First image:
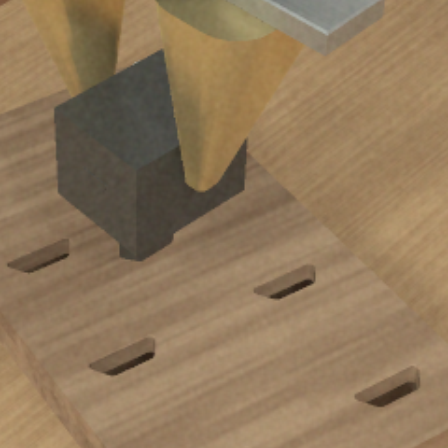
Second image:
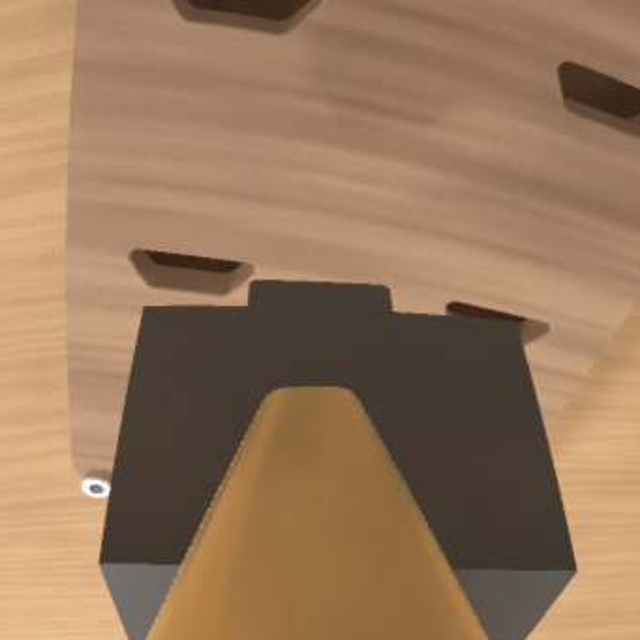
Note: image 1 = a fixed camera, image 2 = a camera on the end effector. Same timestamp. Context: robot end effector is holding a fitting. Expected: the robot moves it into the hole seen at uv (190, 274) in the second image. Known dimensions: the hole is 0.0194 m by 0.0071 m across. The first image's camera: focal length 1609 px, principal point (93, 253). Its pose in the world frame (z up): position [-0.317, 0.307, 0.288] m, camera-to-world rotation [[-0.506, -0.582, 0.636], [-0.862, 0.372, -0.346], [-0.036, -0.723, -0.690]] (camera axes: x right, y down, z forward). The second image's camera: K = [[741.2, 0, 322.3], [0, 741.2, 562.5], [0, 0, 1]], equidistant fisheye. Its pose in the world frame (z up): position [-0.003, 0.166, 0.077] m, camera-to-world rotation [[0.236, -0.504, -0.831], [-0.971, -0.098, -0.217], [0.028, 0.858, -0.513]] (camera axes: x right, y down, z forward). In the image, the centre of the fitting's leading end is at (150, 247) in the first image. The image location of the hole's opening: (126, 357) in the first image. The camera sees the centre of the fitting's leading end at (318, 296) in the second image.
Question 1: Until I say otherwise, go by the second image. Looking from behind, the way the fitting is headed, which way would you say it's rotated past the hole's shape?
Counterclockwise.
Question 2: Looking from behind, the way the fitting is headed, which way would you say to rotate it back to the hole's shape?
Clockwise.
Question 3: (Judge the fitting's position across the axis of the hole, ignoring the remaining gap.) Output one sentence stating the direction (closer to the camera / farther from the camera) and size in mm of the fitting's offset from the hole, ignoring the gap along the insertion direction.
The fitting is 12 mm closer to the camera.
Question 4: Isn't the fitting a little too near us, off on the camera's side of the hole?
Yes
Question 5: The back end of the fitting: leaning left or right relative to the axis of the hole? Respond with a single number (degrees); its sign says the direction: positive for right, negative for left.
0
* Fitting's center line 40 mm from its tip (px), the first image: (151, 128)
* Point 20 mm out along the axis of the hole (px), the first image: (125, 302)
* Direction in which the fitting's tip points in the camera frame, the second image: [-0.02, -0.87, 0.49]
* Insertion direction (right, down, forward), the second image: [-0.03, -0.86, 0.51]
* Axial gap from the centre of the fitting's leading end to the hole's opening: 19 mm
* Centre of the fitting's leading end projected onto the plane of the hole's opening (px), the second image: (315, 215)
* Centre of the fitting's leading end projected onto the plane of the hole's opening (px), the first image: (151, 299)
